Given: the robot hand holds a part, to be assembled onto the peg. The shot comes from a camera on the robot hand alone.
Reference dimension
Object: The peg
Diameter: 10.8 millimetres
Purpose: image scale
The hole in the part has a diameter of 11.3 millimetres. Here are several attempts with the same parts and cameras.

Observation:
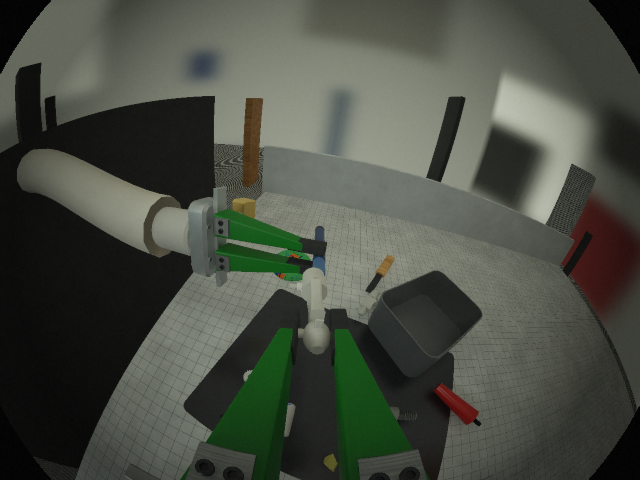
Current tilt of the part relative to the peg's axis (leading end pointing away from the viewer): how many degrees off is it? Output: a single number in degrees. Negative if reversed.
-4.3
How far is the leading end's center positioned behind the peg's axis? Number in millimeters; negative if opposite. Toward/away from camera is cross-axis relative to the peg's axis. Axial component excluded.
-0.9
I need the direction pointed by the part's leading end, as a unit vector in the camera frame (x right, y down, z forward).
[-0.05, -0.40, 0.91]

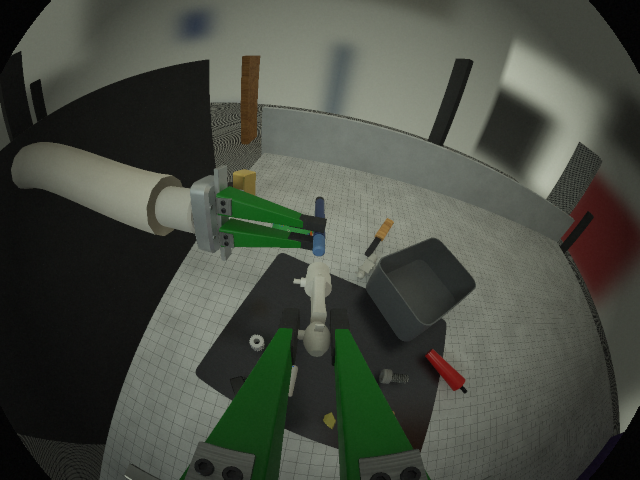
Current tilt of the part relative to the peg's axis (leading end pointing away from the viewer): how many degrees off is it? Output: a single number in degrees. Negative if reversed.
0.0
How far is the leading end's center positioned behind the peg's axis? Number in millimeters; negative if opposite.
0.0
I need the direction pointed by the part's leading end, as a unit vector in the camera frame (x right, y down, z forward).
[0.01, -0.51, 0.86]

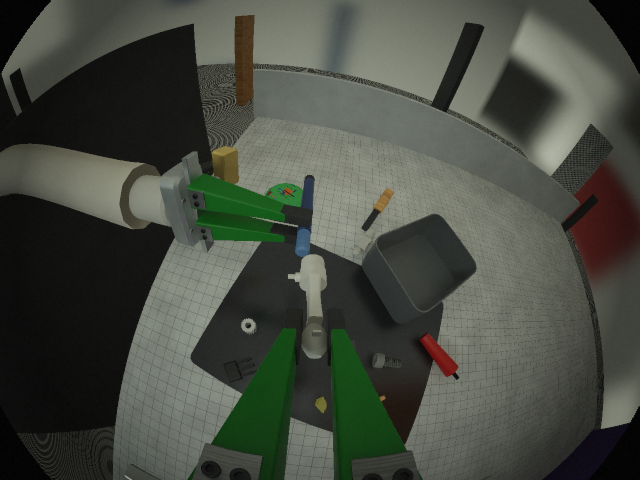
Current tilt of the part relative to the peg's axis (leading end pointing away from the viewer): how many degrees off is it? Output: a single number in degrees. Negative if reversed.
0.3
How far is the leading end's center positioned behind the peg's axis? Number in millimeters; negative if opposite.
2.9
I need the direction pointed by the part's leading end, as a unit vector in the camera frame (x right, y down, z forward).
[-0.04, -0.66, 0.75]

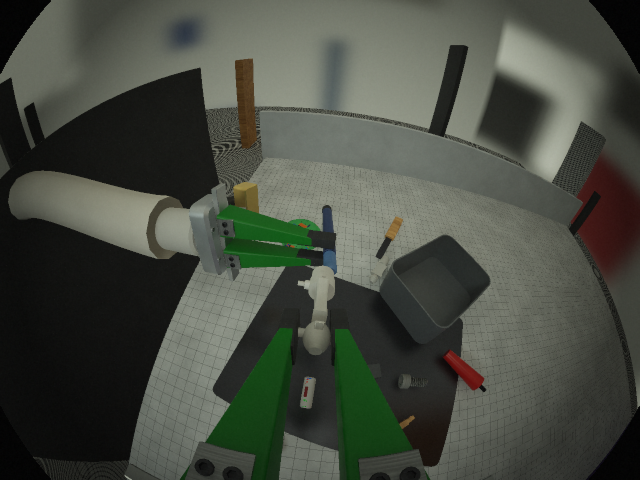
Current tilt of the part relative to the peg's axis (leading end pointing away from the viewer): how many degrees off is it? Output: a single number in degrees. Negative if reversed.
5.7
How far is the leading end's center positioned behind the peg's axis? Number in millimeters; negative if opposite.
-2.8
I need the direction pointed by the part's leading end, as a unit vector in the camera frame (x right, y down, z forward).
[0.07, -0.44, 0.90]

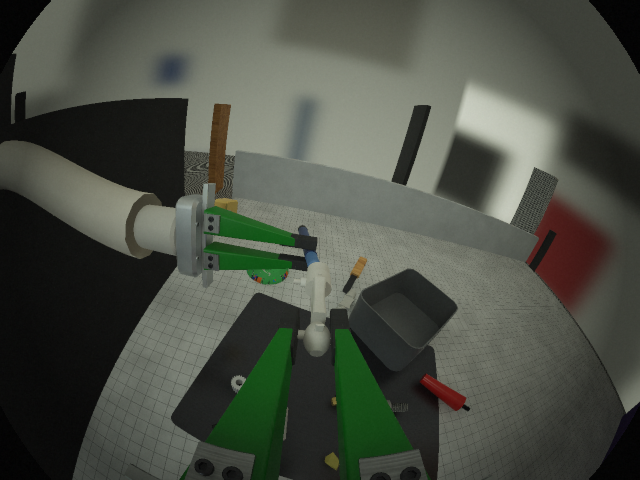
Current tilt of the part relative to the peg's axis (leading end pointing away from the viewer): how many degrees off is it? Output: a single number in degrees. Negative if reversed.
-10.7
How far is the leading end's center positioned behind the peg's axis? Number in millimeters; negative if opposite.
-2.4
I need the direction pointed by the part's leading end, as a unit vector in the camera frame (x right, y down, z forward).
[0.01, -0.51, 0.86]

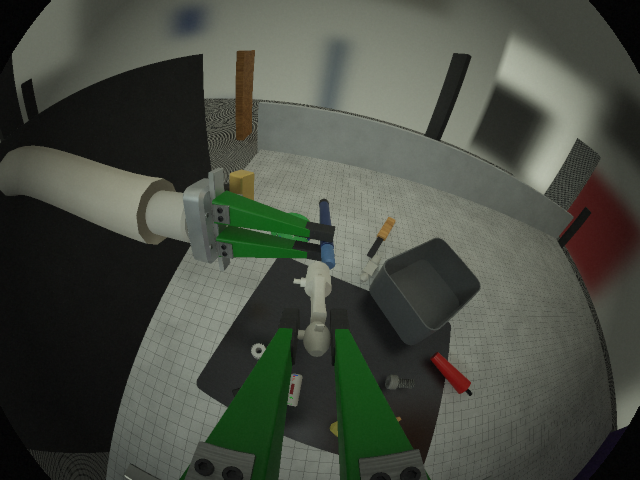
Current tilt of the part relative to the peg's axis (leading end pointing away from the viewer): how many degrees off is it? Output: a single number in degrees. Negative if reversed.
1.4
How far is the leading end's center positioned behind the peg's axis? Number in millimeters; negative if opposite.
1.1
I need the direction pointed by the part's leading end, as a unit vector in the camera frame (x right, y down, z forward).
[0.01, -0.51, 0.86]

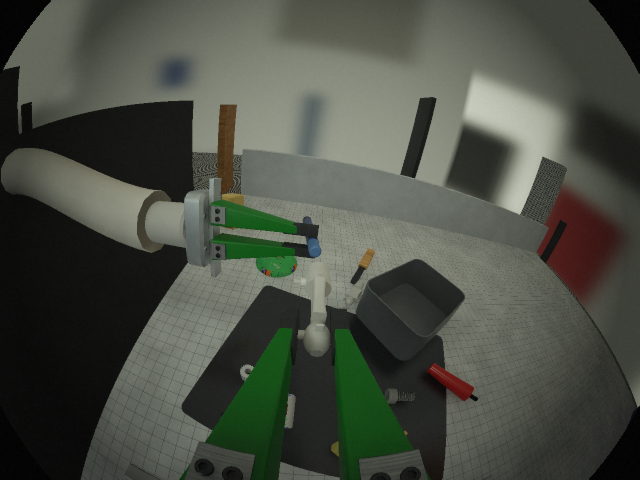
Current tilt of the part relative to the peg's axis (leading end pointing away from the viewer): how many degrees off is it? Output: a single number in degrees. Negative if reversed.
-11.4
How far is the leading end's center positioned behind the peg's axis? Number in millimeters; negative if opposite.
5.0
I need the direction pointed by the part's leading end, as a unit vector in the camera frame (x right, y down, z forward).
[0.01, -0.51, 0.86]

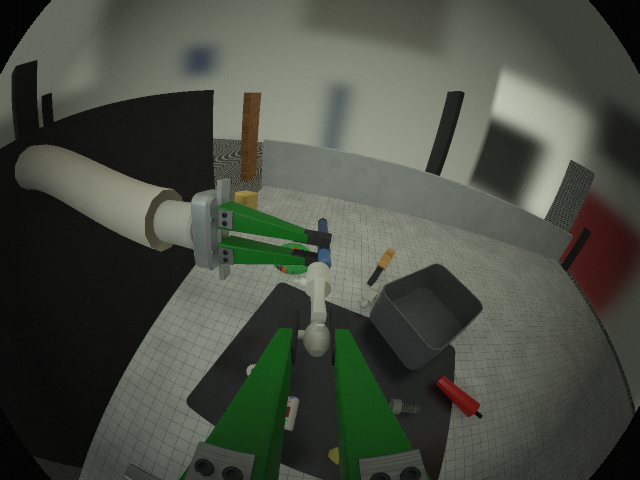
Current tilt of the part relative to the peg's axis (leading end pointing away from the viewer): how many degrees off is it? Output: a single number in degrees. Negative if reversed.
-10.2
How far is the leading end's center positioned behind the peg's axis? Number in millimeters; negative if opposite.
-0.7
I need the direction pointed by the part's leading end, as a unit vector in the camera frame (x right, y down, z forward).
[0.01, -0.51, 0.86]
